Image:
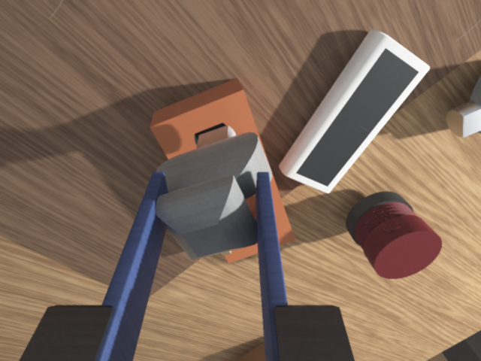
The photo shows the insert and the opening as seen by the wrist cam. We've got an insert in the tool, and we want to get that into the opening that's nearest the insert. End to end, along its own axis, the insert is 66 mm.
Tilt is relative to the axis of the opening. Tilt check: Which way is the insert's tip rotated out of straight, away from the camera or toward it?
The tip is rotated 4° toward the camera.
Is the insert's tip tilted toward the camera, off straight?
Yes.
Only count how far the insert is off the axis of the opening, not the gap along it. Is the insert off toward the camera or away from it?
toward
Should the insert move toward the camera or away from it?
away
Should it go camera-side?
No.
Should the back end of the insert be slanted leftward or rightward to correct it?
It should be slanted rightward.
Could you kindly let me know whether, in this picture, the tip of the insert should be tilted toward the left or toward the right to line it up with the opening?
The tip should be tilted toward the left.
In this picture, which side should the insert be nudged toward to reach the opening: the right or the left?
It should be nudged toward the left.
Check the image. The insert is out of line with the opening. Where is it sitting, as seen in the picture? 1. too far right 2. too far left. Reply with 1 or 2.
1
